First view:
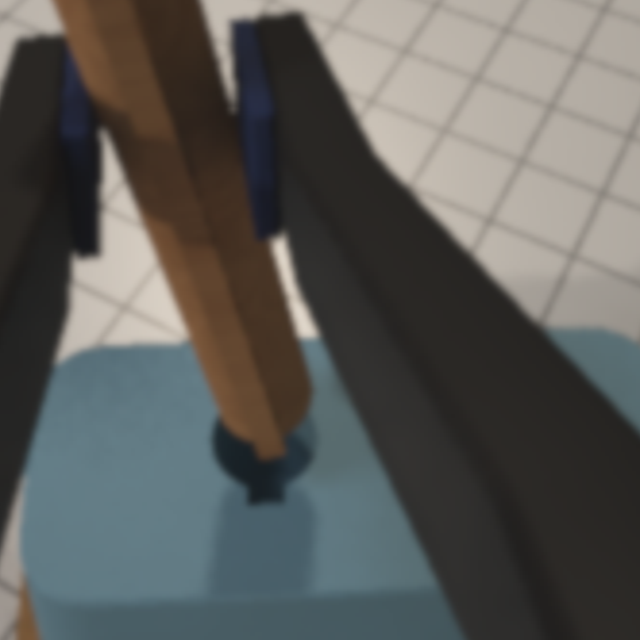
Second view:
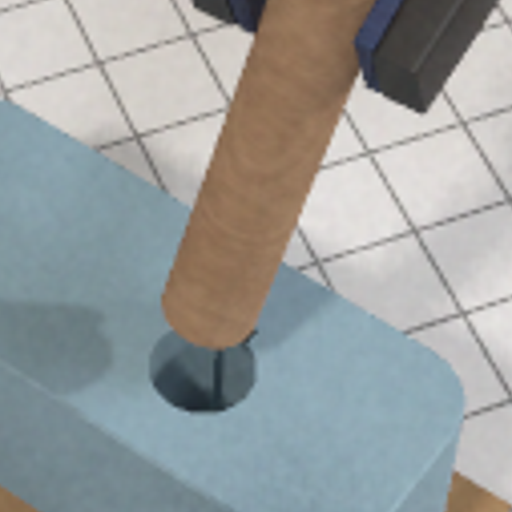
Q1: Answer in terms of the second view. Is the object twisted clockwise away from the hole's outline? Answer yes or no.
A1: No
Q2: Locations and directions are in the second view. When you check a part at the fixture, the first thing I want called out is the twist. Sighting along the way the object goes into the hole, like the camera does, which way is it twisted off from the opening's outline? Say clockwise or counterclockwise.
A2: counterclockwise
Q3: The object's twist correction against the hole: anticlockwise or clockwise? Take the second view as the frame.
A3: The twist correction is clockwise.
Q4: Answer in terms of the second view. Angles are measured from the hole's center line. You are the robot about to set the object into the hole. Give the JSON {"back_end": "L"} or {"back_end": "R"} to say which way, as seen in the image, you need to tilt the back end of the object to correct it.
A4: {"back_end": "L"}
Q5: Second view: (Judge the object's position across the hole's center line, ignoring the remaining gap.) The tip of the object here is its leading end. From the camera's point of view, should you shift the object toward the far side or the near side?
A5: The near side
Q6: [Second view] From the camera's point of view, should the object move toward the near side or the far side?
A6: Toward the near side.
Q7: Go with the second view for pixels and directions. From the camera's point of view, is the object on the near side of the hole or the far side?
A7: The far side.
